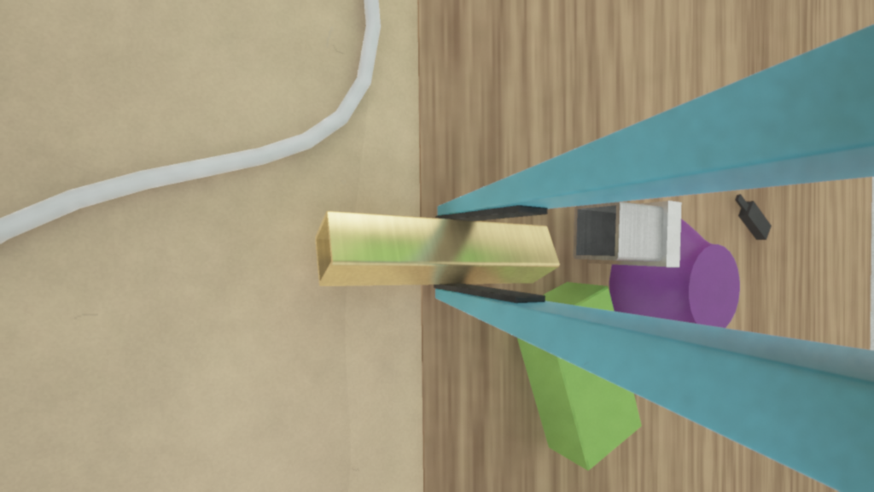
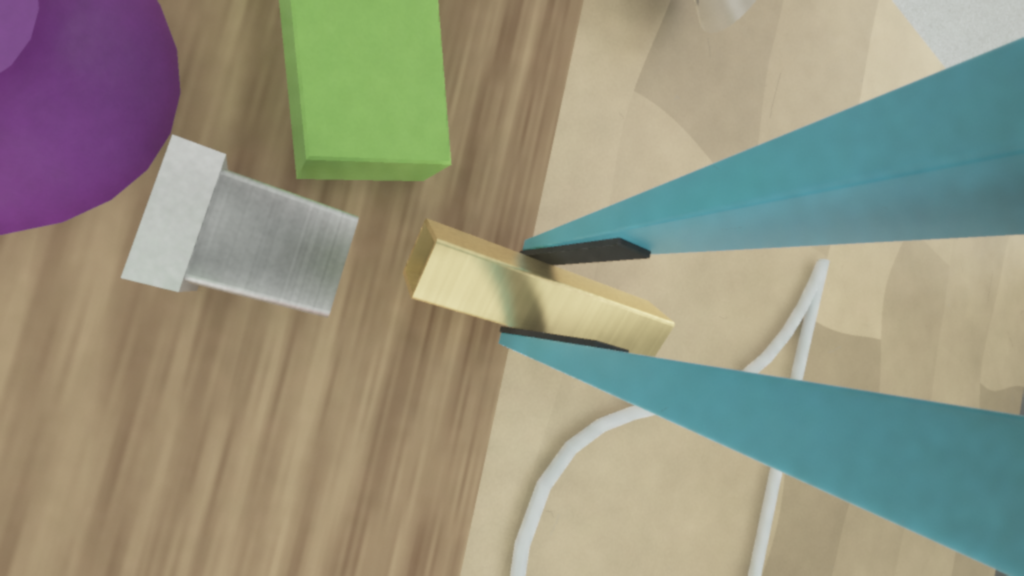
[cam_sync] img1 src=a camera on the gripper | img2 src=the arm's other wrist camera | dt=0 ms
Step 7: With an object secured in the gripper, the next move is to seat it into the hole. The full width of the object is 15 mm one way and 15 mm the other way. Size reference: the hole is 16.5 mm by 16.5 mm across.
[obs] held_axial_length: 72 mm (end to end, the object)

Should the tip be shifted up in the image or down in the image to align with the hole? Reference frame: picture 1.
Up
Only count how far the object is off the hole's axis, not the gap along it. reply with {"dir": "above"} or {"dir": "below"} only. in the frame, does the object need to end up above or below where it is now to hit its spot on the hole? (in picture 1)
{"dir": "above"}
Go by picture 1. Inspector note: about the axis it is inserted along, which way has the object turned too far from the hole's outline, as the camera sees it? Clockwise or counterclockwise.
counterclockwise
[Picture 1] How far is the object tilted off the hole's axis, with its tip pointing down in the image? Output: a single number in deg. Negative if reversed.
0
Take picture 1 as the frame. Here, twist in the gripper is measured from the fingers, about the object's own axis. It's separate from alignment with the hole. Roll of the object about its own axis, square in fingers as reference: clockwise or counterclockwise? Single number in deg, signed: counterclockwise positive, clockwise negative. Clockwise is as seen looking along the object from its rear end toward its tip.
27
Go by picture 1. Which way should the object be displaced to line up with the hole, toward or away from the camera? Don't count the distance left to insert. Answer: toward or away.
toward
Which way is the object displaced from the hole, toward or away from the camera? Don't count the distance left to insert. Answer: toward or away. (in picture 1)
away
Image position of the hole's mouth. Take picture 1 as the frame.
[595, 231]
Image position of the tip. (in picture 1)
[538, 254]
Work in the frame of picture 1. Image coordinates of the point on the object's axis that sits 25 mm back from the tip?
[476, 253]
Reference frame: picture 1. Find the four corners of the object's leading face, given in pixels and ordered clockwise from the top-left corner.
[519, 245], [546, 224], [560, 265], [531, 284]
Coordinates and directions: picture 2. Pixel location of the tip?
[418, 257]
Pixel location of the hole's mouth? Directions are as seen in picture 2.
[335, 268]
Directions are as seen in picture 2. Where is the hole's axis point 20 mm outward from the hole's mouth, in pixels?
[429, 296]
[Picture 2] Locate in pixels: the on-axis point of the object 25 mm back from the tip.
[511, 287]
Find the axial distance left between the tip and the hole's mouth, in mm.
17.7
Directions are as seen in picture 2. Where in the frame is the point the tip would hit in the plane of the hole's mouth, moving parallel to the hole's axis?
[341, 230]
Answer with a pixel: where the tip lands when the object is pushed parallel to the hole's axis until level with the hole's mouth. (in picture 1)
[576, 256]
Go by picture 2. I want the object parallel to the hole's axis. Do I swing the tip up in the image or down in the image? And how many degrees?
0 deg
